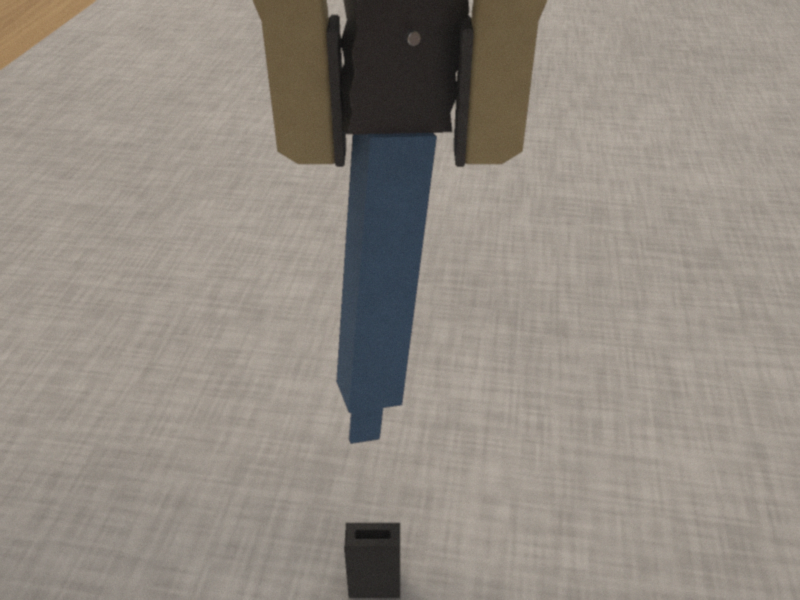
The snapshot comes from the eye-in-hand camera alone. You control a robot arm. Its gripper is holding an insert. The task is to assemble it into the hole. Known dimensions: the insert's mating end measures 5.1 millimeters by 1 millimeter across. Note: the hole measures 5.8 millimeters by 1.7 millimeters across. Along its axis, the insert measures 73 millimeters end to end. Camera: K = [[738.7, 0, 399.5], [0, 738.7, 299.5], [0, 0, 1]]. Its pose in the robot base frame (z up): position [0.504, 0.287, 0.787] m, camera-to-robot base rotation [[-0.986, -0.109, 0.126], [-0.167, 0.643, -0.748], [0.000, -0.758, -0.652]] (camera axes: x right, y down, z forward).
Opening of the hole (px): [372, 534]
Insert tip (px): [364, 439]
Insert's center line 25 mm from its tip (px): [376, 309]
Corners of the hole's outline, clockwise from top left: [355, 529], [390, 529], [390, 539], [354, 539]
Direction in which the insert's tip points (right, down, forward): [-0.10, 0.84, 0.53]
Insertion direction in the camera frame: [0.00, 0.76, 0.65]
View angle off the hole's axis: 32 degrees
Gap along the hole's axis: 1.32 cm
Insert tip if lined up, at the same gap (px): [370, 486]
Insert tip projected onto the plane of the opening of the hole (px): [366, 488]

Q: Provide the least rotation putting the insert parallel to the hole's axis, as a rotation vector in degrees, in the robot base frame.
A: [-9, 4, 0]

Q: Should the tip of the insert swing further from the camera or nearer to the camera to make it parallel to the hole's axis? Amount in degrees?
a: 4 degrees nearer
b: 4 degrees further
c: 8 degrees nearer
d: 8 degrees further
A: d

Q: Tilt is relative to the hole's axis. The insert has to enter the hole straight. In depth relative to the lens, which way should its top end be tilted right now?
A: Toward the lens

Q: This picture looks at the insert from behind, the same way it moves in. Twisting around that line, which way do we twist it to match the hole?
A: Clockwise.

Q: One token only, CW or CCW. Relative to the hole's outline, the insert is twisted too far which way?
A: CCW

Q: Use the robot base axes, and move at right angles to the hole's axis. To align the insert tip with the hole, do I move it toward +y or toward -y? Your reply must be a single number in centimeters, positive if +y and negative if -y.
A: 0.85

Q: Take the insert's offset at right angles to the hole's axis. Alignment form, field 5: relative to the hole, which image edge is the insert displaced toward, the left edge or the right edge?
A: Left edge

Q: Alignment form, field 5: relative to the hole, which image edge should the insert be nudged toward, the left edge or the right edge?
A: Right edge

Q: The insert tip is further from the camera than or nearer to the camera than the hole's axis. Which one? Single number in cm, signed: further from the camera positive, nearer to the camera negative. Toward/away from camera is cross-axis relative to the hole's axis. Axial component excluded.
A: 0.89

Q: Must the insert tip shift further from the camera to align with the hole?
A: No

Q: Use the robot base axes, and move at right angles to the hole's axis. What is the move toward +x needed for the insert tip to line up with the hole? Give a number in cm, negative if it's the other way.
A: -0.27

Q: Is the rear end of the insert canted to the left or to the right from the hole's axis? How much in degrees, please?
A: 6 degrees right

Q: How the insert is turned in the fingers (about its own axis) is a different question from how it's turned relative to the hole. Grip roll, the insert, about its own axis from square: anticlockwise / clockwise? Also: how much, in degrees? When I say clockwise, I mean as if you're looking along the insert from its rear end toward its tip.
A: 18 degrees anticlockwise
